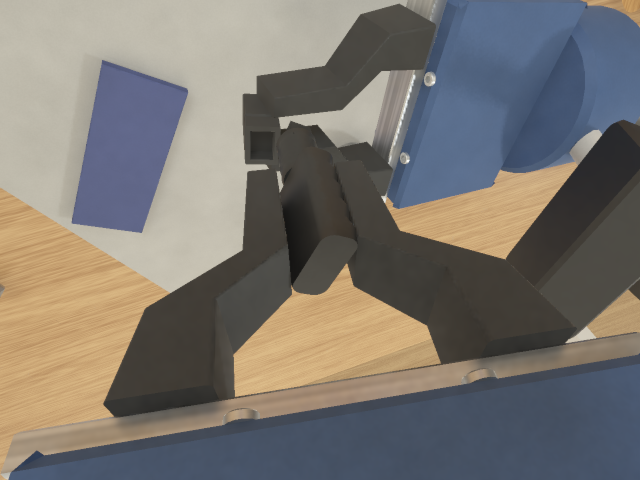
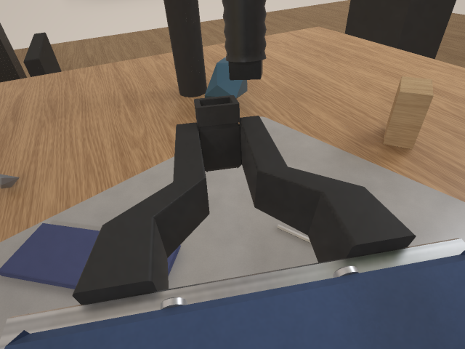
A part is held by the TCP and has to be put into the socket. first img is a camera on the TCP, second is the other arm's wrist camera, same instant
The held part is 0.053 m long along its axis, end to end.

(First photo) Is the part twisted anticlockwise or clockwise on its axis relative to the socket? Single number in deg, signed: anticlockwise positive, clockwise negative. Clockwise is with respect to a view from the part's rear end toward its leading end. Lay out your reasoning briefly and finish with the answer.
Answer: Across its leading end, its midline runs from (284, 133) to (303, 139)
Matched to the socket, that would run from (284, 136) to (303, 136)
So it's rolled about 19° clockwise
=> -19
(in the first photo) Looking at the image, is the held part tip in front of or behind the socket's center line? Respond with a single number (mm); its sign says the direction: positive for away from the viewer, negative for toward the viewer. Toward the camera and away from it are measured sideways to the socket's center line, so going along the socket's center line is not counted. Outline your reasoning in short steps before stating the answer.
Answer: The first photo: leading end at (294, 136), socket at (262, 146)
The second photo: leading end at (246, 77), socket at (215, 101)
Let g be the gap along the axis, d the offset away from the first photo's camera, and s the offset to the right in the first photo
s ≈ 10.4 mm
In the first photo it looks -2.0 mm out along the axis: 0.53 g + 0.84 d - 0.06 s = -2.0
In the second photo it looks 6.2 mm out along the axis: 0.96 g - 0.08 d - 0.25 s = 6.2
Solving: g = 8.6 mm, d = -7.1 mm
=> -7.1
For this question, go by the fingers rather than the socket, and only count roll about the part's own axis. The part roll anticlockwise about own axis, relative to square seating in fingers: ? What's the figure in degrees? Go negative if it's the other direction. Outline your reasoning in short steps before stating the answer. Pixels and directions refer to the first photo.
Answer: Across its leading end, its midline runs from (284, 133) to (303, 139)
Square in the fingers, that would run from (284, 137) to (304, 135)
So it's rolled about 26° clockwise
=> -26
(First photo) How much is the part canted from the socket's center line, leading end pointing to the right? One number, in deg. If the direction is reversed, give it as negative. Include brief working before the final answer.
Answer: Leading end at (294, 136)
50 mm back along its center line: (321, 257)
If it were straight, that would be at (321, 257)
The difference has a component of 0.0 px to the right
At about 4.58 px/mm, that's 0.0 / 4.58 = 0.0 mm
Its rear end leans asin(0.0 / 50) = 0° that way
=> 0
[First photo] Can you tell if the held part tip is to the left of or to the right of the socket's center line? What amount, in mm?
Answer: 10.4 mm right
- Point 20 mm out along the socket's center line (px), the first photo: (266, 183)
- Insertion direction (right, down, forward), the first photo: [-0.16, -0.70, 0.69]
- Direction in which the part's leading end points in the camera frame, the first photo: [-0.16, -0.70, 0.69]
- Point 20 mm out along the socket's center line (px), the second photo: (210, 36)
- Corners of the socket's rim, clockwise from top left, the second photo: (199, 99), (229, 96), (233, 102), (201, 105)
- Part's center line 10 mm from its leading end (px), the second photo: (245, 41)
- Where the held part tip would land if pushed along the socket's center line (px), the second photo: (247, 105)
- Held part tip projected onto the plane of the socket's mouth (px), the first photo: (290, 122)
